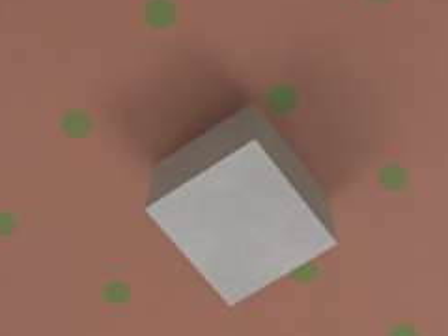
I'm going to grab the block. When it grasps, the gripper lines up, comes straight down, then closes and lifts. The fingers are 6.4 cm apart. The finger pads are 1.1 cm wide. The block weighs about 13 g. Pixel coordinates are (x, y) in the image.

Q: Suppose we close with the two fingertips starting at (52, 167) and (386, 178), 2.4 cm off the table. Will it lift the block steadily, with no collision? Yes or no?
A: No
